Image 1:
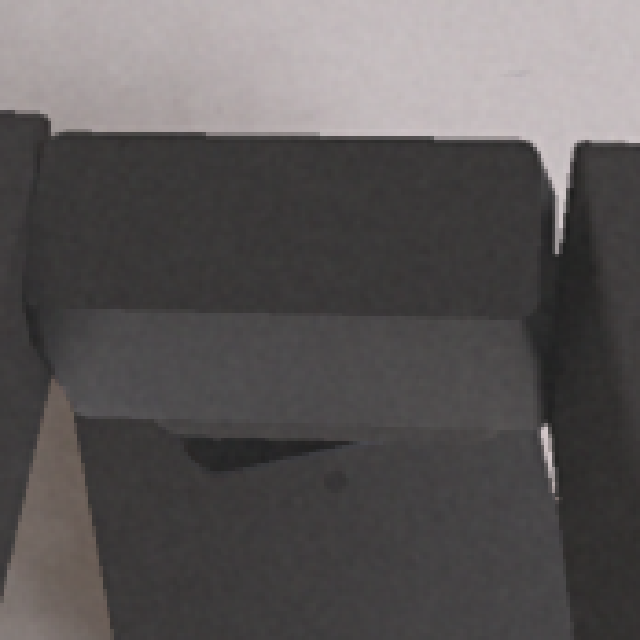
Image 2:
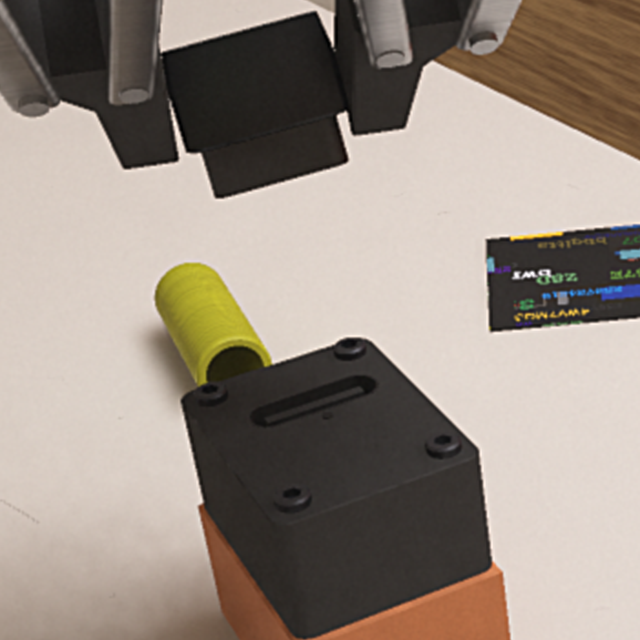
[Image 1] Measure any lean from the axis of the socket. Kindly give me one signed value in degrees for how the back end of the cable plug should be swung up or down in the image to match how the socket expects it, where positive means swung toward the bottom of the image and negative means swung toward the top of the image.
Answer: +17°
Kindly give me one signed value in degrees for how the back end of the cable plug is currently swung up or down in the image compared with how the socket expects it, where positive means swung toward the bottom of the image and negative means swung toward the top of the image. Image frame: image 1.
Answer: -17°
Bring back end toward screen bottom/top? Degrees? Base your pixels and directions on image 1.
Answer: Toward screen bottom, 17°
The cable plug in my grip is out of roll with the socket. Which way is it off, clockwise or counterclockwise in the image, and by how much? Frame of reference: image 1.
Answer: Clockwise, by 15°.
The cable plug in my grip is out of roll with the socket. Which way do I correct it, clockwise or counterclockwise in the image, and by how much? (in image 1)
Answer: Counterclockwise, by 15°.
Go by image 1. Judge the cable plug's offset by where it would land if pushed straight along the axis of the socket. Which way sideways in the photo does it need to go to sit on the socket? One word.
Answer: left
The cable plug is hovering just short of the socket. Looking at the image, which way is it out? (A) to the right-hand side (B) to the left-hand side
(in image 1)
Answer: A
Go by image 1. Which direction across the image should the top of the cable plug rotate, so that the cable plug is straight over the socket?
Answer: Right
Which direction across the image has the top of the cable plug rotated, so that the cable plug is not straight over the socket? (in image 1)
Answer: Left
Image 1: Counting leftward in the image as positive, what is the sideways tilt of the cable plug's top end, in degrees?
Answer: 5°
